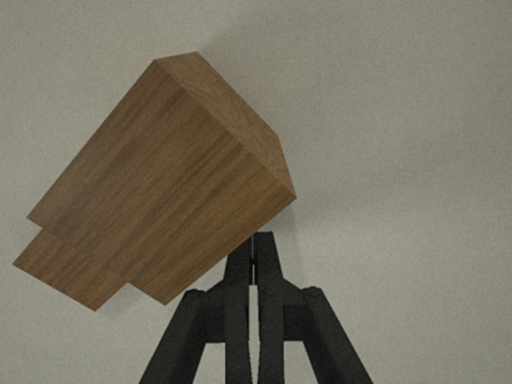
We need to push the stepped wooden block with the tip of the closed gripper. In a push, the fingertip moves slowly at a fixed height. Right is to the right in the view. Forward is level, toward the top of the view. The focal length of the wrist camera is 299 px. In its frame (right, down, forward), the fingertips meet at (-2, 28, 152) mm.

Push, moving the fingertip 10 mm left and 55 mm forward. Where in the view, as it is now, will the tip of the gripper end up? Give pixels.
(228, 144)

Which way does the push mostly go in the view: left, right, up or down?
up

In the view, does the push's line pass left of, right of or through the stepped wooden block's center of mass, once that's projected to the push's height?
Right of it

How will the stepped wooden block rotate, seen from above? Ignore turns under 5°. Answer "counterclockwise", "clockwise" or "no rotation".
counterclockwise

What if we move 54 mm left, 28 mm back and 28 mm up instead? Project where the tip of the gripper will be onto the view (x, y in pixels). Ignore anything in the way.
(138, 336)

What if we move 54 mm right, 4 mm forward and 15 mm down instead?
(350, 223)
